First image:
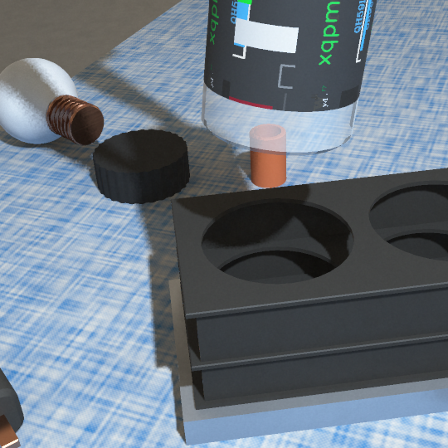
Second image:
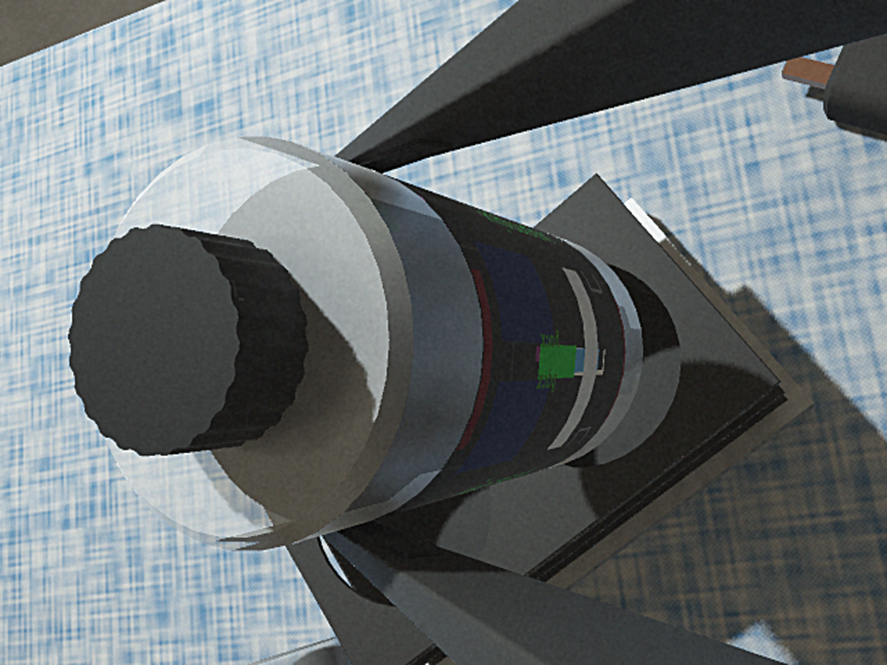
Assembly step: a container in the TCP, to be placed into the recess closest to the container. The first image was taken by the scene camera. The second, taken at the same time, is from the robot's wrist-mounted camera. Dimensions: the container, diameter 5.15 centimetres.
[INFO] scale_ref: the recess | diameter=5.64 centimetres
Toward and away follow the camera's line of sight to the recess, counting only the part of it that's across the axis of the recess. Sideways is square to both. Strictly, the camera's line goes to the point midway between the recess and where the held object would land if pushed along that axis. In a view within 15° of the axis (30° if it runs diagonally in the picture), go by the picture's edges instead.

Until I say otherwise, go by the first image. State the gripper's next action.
Swing the container's tail end 8 degrees left and 5 degrees closer to the camera, pivoting on its leading end. Move the container 4.0 mm closer to the camera. Then guide it straight in.
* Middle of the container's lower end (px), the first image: (275, 127)
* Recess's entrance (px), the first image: (276, 237)
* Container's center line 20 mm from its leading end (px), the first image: (283, 70)
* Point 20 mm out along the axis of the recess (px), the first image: (275, 190)
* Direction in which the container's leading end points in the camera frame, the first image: [-0.07, 0.86, 0.50]
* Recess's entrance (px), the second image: (573, 362)
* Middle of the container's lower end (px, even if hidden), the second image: (531, 351)
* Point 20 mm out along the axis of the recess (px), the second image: (552, 350)
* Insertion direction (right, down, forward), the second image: [0.39, 0.17, 0.91]
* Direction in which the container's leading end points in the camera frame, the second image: [0.46, 0.02, 0.89]
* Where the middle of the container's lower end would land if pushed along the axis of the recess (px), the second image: (579, 375)
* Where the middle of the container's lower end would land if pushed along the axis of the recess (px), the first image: (277, 231)
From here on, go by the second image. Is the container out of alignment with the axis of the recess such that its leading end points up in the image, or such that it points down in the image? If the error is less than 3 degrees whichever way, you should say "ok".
Up
